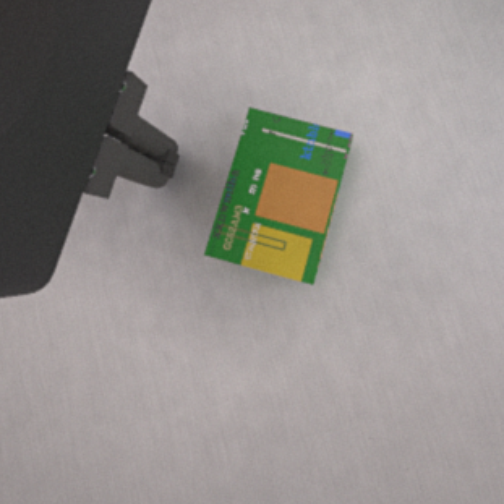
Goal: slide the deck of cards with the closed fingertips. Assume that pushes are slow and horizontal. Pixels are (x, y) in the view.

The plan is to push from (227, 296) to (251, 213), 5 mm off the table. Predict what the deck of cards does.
It slides, and turns clockwise by about 15° (seen from above).
